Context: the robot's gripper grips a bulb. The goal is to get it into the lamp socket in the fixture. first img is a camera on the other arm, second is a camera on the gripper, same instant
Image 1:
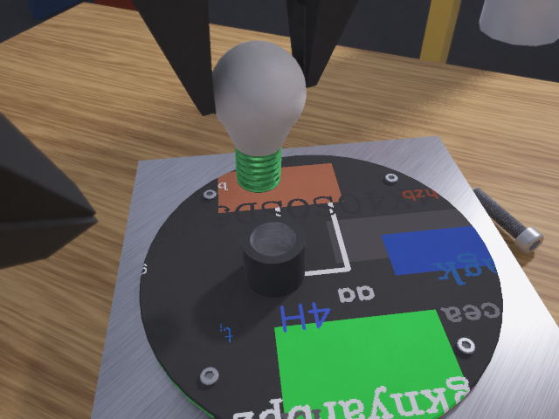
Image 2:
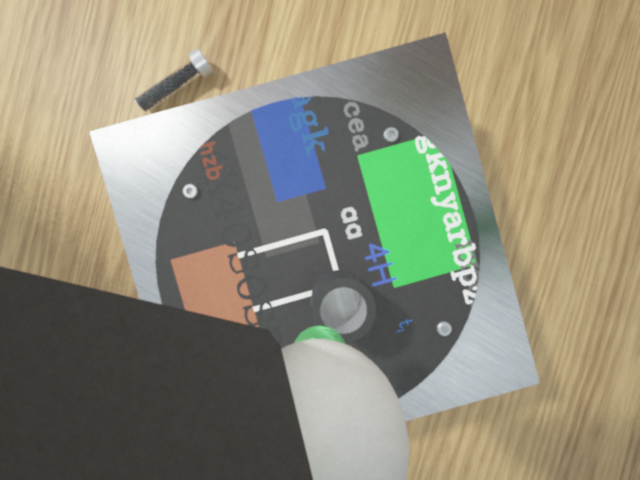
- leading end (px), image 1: (258, 179)
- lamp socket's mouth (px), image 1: (273, 238)
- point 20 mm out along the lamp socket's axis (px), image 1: (270, 192)
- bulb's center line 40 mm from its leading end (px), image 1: (257, 55)
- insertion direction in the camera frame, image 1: [0.02, 0.71, 0.70]
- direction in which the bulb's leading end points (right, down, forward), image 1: [-0.03, 0.73, 0.68]
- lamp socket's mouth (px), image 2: (343, 310)
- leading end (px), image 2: (319, 351)
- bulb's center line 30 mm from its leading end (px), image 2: (318, 430)
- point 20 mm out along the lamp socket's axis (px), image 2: (352, 334)
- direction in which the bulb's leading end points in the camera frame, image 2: [0.02, 0.03, 1.00]
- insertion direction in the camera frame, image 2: [-0.01, -0.02, 1.00]
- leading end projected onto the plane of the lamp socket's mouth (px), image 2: (318, 327)
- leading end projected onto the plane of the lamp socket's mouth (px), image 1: (261, 219)

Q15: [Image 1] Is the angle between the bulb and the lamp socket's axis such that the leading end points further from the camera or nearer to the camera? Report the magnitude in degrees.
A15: nearer, 1°

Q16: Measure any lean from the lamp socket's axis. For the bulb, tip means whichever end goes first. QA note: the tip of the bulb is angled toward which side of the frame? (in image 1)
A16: Left

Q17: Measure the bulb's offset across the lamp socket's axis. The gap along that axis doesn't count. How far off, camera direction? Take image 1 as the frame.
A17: 9.2 mm too far from the camera.

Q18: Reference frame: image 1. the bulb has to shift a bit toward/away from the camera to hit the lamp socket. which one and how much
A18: toward, 9.2 mm
